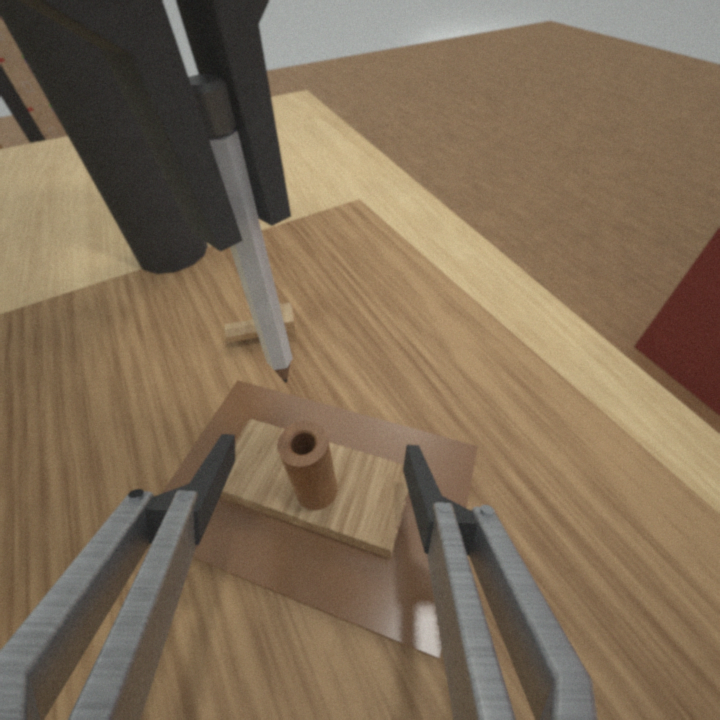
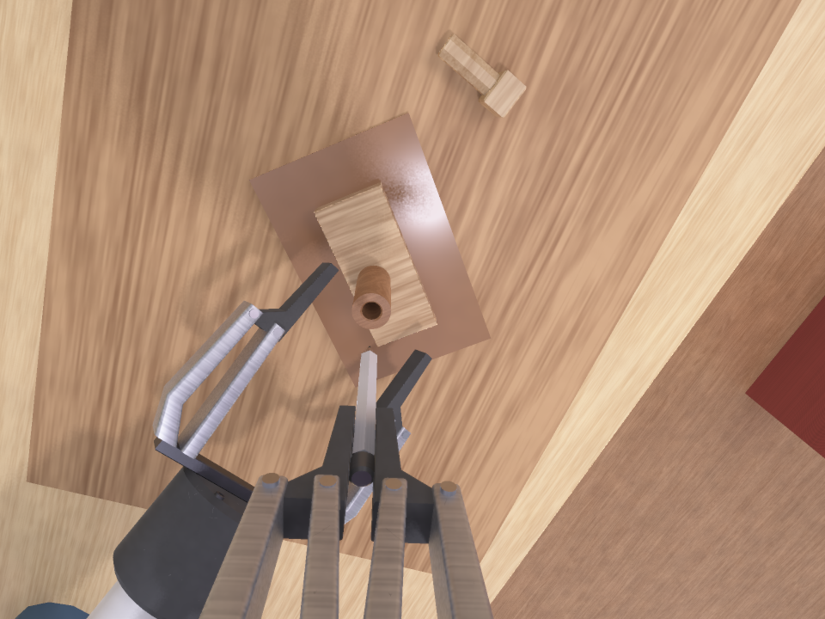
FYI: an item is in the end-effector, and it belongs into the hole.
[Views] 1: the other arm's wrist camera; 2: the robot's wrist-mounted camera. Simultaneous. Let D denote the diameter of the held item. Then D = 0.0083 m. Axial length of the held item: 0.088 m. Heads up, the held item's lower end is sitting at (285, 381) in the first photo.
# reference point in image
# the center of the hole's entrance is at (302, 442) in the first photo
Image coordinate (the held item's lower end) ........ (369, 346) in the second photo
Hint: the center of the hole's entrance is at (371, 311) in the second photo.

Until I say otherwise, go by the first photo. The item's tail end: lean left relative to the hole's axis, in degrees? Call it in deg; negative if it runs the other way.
-1
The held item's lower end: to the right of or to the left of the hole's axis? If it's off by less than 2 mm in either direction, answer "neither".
neither
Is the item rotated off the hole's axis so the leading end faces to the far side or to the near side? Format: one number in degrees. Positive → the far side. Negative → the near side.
0
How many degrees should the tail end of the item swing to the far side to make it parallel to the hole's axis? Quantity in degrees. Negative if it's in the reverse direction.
0
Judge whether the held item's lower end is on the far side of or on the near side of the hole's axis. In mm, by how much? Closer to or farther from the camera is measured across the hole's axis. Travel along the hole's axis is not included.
far side, 0.1 mm
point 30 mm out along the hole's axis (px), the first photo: (290, 402)
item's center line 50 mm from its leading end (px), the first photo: (251, 260)
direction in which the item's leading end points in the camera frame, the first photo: [0.03, 0.65, 0.76]
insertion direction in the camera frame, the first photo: [0.04, 0.64, 0.76]
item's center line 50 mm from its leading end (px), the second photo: (365, 407)
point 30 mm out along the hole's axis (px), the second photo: (369, 335)
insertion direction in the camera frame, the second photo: [-0.04, -0.39, 0.92]
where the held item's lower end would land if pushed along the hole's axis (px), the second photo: (372, 311)
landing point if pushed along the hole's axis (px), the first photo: (303, 442)
